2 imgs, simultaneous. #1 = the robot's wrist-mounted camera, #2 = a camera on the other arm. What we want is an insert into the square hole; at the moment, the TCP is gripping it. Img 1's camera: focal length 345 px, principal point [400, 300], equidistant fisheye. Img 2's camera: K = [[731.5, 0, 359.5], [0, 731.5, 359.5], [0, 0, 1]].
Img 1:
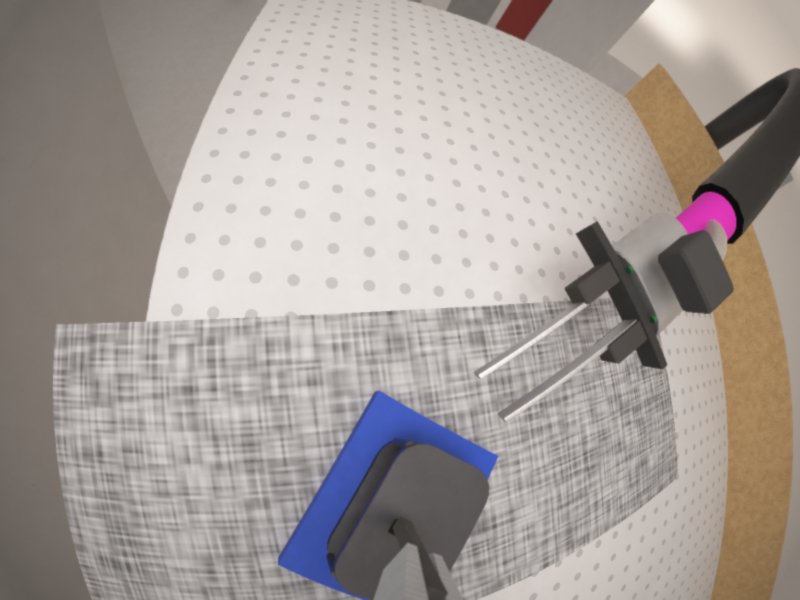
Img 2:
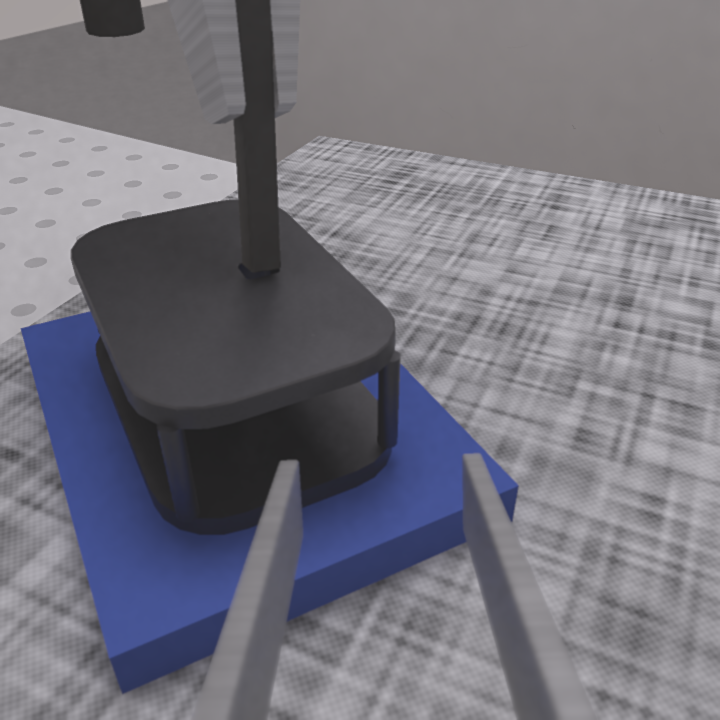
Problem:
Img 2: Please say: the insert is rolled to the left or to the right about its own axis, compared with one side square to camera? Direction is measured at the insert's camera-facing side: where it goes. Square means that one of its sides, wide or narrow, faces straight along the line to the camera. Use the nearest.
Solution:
right
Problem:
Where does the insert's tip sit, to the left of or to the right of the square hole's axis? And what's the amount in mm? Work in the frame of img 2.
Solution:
0.8 mm right
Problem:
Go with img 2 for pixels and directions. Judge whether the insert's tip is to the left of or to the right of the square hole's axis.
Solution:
right
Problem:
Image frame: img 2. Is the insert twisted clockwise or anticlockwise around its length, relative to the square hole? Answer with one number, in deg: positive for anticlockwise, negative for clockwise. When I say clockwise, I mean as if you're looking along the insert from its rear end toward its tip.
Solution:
0
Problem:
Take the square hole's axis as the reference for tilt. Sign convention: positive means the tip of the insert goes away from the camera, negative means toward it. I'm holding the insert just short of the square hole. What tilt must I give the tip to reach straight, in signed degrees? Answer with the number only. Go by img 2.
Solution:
10
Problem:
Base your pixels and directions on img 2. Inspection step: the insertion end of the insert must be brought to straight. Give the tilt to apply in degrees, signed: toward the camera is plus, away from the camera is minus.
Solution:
-10°
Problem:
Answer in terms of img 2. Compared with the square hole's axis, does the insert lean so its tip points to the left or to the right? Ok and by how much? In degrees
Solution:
2 deg left
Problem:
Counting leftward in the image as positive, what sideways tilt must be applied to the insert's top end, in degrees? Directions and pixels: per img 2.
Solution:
2°
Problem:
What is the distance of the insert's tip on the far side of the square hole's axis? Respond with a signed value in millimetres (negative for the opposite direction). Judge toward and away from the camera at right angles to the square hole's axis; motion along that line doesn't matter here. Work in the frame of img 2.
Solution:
-2.8
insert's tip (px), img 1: [402, 524]
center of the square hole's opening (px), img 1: [398, 528]
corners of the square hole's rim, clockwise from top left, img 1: [395, 518], [410, 524], [402, 538], [387, 532]
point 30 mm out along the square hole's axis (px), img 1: [419, 548]
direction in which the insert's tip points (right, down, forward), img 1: [-0.14, 0.23, 0.96]
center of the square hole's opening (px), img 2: [258, 268]
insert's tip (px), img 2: [261, 266]
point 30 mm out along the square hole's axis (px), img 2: [247, 152]
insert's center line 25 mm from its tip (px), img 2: [256, 164]
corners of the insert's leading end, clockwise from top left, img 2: [241, 264], [270, 260], [282, 268], [252, 273]
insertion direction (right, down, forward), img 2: [0.00, 0.81, 0.59]
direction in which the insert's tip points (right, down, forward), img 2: [-0.01, 0.90, 0.43]
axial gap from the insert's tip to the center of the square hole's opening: 1.9 mm
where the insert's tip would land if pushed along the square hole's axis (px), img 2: [262, 273]
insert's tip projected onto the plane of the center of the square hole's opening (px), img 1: [401, 523]
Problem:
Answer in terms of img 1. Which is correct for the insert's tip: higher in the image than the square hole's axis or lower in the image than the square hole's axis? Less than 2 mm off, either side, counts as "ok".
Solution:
higher
